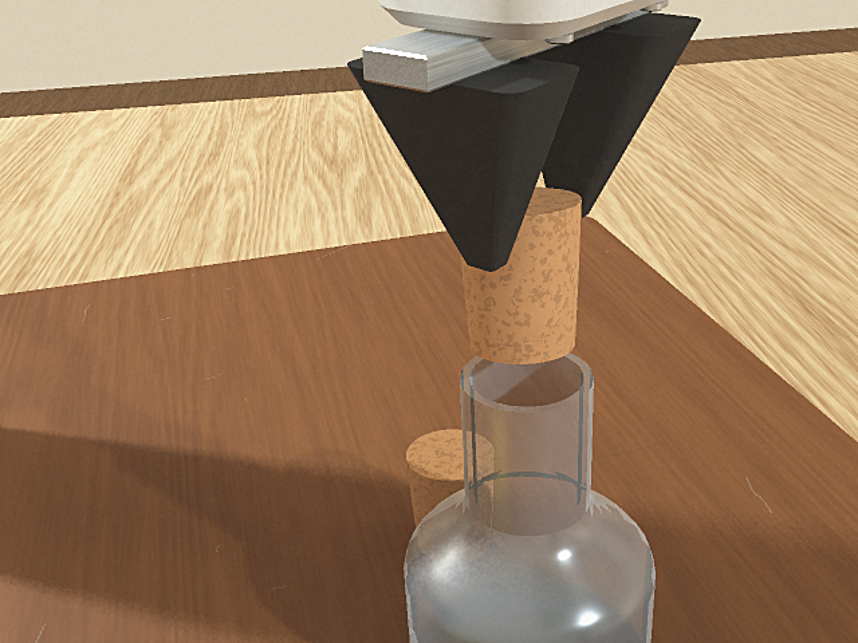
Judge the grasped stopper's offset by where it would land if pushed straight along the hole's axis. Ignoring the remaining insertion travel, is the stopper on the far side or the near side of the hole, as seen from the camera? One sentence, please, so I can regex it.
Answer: It is on the near side.
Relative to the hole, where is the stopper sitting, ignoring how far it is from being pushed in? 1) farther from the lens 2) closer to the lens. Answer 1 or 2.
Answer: 2
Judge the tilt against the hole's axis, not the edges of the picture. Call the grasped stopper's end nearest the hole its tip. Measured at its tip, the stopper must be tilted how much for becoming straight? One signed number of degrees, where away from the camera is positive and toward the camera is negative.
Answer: +6.8°
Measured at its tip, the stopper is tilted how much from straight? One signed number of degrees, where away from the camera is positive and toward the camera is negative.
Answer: -6.8°
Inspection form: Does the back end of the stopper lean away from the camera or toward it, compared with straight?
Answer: The back end leans 6.8° away from the camera.
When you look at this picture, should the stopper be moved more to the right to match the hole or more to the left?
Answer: right
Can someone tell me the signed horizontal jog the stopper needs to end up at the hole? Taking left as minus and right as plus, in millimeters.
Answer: +0.8 mm
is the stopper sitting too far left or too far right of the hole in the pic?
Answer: too far left
